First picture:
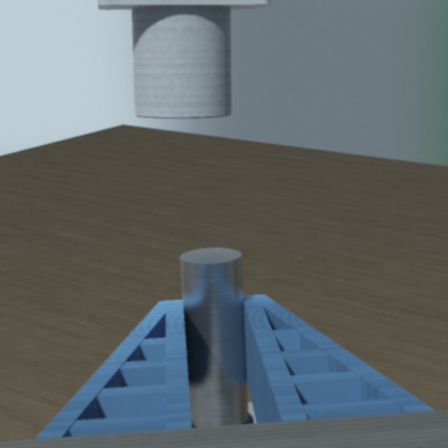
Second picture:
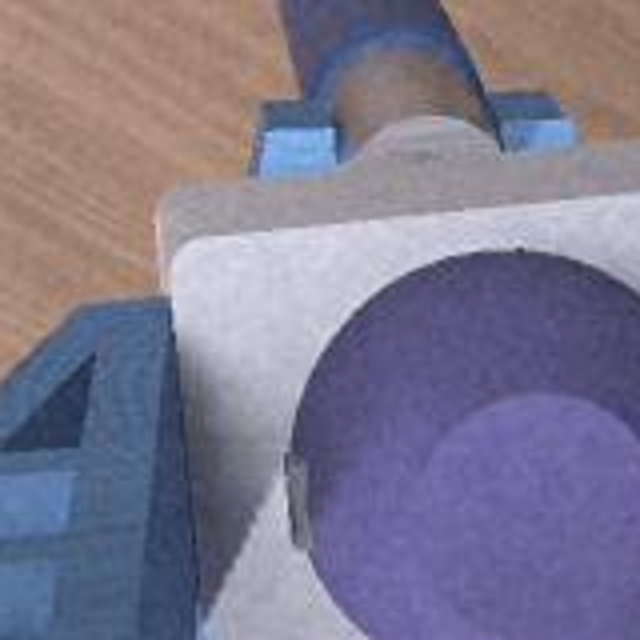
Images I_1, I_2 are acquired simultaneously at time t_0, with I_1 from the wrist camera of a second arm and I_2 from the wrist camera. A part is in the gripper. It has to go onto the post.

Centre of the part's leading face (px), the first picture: (183, 115)
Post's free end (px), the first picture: (210, 255)
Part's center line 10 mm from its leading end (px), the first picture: (182, 53)
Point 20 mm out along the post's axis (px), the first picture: (204, 138)
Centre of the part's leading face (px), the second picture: (401, 295)
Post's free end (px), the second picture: (430, 201)
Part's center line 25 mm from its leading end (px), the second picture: (456, 384)
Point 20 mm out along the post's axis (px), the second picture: (457, 272)
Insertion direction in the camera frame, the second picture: [-0.11, -0.17, 0.98]
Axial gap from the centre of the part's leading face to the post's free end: 24 mm
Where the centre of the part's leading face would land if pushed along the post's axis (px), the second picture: (375, 208)
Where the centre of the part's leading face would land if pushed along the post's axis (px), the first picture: (191, 257)
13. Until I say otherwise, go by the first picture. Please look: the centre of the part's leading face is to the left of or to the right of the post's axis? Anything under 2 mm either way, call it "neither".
Left
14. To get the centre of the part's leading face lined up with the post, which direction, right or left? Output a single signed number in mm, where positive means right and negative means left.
3
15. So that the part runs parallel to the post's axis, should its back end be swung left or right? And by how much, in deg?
2 degrees left
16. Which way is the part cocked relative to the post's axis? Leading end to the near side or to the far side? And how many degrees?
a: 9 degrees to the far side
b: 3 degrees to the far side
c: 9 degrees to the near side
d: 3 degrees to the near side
d
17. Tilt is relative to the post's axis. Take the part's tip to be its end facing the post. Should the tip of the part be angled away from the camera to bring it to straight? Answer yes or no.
yes
